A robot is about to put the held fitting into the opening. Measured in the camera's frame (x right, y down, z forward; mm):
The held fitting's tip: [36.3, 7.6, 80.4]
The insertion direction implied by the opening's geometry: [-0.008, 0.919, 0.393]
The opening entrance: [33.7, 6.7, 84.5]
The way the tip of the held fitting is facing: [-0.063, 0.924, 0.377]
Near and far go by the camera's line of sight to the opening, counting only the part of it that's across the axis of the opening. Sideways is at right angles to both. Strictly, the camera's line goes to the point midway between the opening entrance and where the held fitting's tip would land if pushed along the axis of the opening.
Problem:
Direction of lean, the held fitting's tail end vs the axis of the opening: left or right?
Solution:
right
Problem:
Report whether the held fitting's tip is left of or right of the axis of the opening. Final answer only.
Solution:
right
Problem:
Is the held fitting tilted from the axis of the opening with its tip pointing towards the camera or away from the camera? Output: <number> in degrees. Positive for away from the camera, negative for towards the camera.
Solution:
-2
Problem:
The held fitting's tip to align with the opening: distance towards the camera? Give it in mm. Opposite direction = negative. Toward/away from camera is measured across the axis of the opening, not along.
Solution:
-2.5
